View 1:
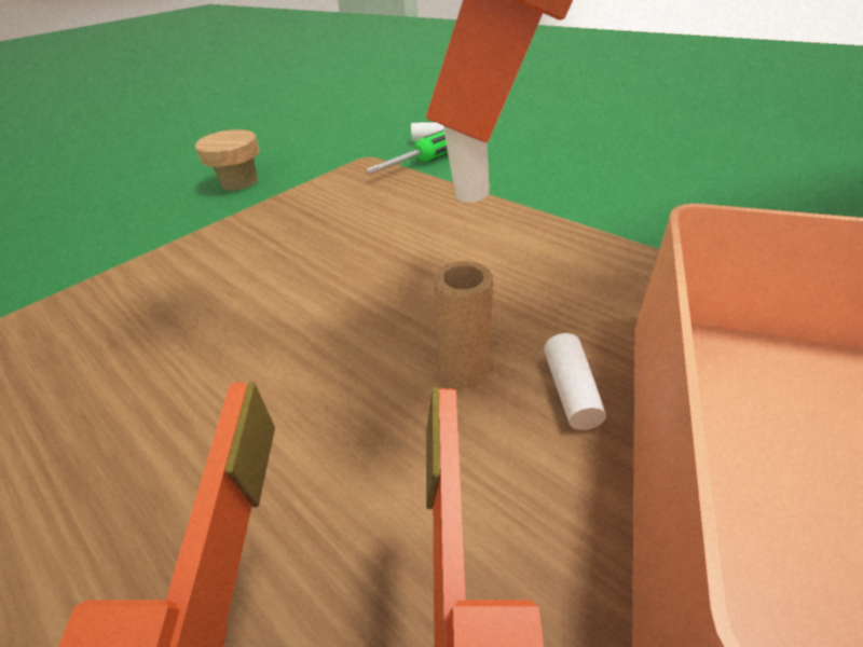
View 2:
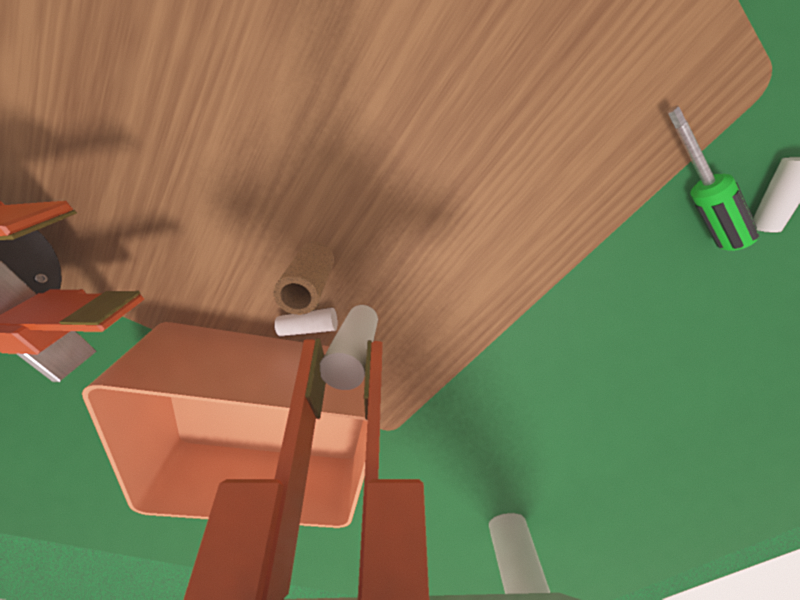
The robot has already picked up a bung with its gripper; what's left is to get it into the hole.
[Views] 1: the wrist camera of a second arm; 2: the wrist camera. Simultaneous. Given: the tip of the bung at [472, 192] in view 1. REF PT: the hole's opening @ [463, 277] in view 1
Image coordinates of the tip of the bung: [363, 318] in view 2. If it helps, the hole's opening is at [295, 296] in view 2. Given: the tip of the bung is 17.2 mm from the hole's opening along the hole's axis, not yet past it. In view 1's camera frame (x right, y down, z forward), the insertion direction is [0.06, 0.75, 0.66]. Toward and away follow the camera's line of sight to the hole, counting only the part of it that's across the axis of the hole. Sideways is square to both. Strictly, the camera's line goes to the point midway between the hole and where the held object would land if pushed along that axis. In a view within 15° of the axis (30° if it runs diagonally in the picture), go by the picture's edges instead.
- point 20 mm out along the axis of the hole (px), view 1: [462, 230]
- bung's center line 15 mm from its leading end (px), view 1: [468, 158]
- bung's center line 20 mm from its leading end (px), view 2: [353, 341]
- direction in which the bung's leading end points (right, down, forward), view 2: [0.08, -0.41, 0.91]
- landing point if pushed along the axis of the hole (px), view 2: [365, 299]
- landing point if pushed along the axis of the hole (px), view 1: [472, 229]
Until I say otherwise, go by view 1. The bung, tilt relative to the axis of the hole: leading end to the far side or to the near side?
far side
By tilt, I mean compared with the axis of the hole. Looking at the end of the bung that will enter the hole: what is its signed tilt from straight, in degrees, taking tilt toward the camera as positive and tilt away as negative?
-6.1°
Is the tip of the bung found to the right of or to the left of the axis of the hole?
right
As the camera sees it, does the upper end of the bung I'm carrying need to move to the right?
Yes
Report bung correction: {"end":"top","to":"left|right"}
{"end":"top","to":"right"}
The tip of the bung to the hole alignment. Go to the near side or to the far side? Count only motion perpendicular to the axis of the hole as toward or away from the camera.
near side
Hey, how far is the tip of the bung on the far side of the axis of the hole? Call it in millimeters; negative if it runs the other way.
35
